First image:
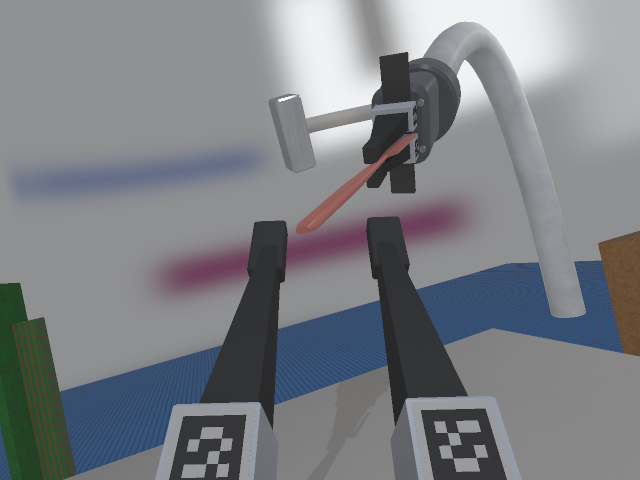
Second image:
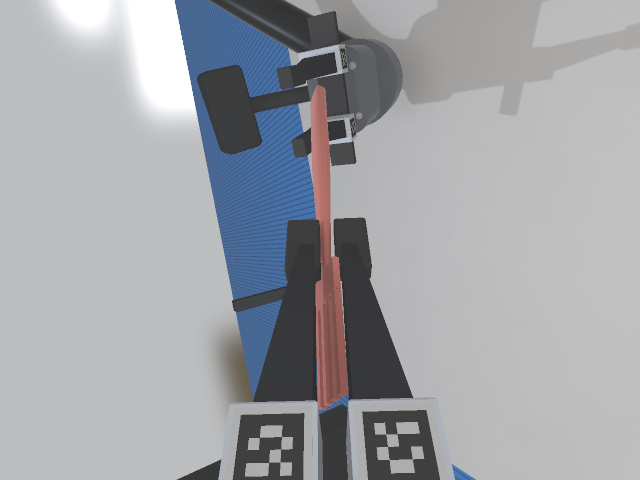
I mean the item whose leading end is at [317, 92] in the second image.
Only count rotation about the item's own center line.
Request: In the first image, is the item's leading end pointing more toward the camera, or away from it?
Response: toward

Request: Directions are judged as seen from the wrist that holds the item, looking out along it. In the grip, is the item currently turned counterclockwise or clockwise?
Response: clockwise

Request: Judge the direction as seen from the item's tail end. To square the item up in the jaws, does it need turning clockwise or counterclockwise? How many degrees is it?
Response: 19 deg counterclockwise

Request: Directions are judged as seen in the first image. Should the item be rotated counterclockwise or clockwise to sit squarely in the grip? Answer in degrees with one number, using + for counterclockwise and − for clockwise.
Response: -19

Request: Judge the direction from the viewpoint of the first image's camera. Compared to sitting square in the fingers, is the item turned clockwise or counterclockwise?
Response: counterclockwise

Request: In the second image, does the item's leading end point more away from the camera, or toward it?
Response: away
